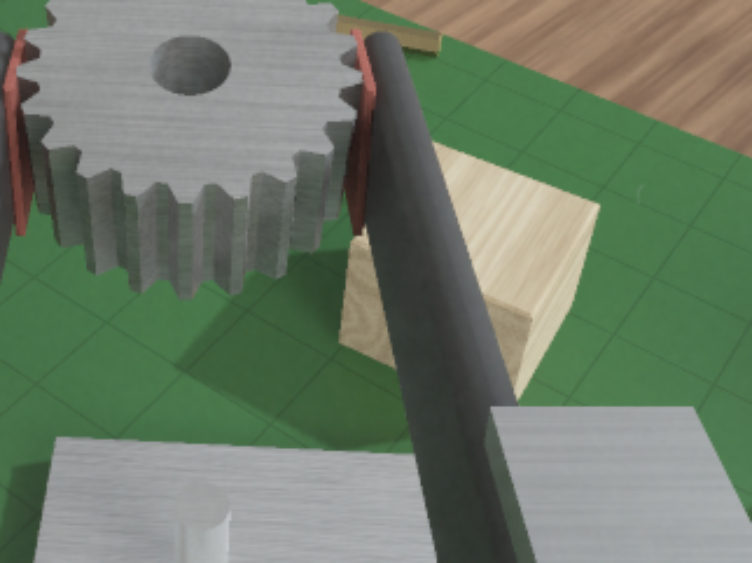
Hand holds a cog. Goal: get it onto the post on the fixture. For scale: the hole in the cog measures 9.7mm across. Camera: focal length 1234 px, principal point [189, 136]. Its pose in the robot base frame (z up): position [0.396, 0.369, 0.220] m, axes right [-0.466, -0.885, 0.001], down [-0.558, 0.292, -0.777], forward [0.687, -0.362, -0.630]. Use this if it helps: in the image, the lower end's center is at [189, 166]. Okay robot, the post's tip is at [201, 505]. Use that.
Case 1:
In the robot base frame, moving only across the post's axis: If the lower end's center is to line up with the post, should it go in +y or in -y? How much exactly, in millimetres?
-y, 1.8 mm

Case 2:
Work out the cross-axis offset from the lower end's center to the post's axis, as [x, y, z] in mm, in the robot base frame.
[-1.2, -1.8, 0.0]

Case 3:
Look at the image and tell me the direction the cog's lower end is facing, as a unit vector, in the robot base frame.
[0.17, -0.09, -0.98]

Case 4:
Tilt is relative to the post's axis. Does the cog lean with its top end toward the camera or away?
toward

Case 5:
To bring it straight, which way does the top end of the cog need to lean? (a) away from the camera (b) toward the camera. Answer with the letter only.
a

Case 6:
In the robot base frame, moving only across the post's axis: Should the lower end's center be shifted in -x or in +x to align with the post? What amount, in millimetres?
-x, 1.2 mm

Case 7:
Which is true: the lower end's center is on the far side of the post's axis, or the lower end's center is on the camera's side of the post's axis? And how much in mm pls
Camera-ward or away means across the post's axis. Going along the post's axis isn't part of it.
far side, 0.2 mm
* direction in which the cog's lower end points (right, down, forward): [0.00, 0.64, 0.77]
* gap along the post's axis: 74.8 mm
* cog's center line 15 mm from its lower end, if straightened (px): [189, 73]
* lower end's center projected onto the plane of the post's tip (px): [188, 504]
